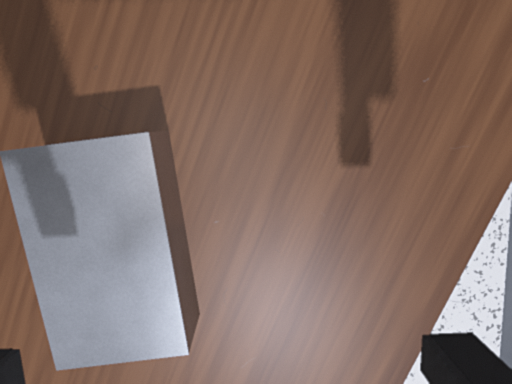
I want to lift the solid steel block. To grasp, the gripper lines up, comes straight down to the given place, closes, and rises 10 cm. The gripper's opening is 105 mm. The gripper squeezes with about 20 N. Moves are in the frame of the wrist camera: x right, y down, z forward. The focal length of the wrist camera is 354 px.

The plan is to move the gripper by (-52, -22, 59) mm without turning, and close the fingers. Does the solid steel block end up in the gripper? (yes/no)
yes
